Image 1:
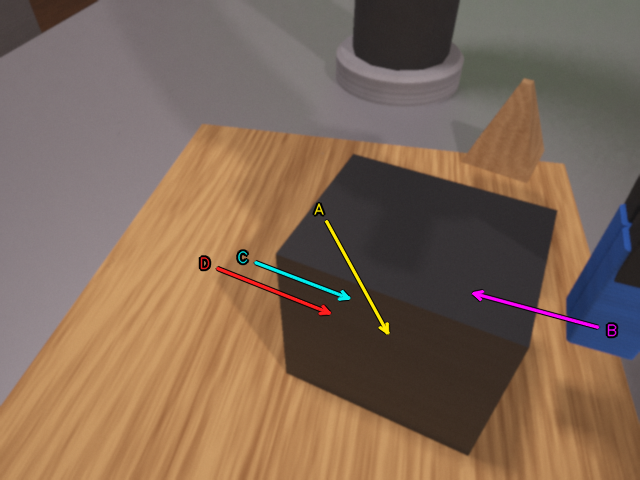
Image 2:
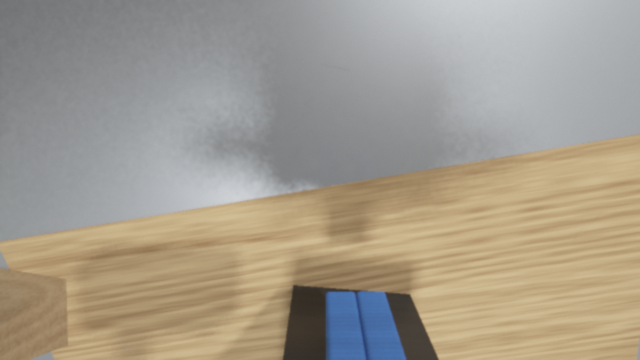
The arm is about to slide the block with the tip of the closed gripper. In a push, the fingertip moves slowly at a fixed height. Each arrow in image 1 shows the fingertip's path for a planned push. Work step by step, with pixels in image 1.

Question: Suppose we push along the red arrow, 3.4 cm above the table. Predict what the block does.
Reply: Center of mass: (408, 299)
Path: (217, 268) to (329, 312)
Looking along the push, its line passes 1.9 cm right of the center of mass.
Pushing on the right turns it counterclockwise.
Answer: It slides, and turns counterclockwise by about 15° (seen from above).
